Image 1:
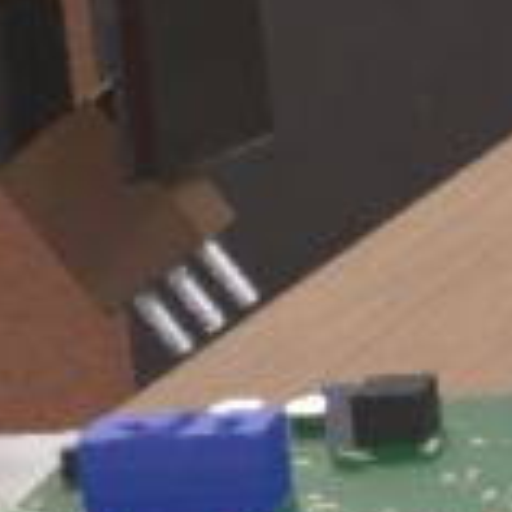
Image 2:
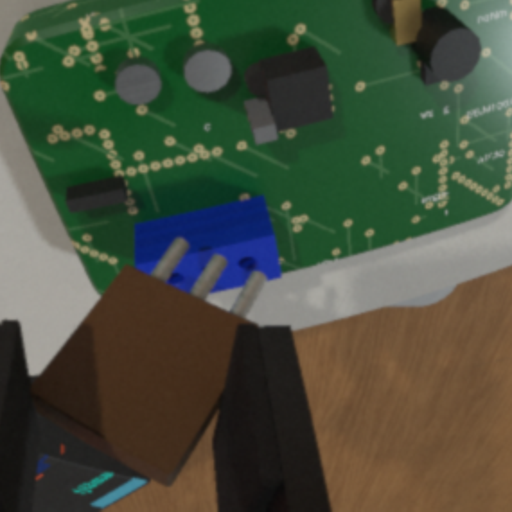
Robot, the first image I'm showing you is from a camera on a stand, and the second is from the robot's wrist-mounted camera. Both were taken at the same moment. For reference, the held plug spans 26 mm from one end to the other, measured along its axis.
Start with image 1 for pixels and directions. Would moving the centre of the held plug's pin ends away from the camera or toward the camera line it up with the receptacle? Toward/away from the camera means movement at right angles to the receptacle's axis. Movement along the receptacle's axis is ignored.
toward
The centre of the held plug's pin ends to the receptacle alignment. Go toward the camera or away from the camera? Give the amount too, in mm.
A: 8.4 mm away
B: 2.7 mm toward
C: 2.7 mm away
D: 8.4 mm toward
D
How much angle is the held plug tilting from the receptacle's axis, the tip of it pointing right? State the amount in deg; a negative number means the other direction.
+31.9
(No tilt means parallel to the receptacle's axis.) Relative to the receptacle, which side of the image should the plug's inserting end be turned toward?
Left
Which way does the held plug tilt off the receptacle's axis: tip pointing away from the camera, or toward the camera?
toward
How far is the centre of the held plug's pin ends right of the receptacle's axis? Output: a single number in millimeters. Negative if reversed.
+5.0
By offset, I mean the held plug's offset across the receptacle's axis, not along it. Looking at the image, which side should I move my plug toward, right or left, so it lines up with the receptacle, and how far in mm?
Left, 5.0 mm
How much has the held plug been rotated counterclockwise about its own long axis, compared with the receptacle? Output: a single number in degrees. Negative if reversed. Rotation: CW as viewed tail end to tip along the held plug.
-16.5
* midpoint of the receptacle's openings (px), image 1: (179, 424)
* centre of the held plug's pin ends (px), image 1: (218, 326)
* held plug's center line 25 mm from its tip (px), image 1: (60, 131)
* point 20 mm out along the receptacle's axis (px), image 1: (155, 226)
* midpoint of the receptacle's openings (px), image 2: (210, 272)
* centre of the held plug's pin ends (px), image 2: (219, 260)
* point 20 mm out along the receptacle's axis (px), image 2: (226, 395)
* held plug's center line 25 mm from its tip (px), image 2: (102, 435)
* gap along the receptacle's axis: 7.2 mm
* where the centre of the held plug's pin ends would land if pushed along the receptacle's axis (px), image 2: (213, 219)
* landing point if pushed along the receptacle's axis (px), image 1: (227, 396)
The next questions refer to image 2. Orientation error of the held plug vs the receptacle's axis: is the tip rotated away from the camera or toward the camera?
toward
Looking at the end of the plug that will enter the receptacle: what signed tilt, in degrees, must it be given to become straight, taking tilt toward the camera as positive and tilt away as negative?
-4.1°
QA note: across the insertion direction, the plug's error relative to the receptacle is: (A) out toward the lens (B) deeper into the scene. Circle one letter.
A
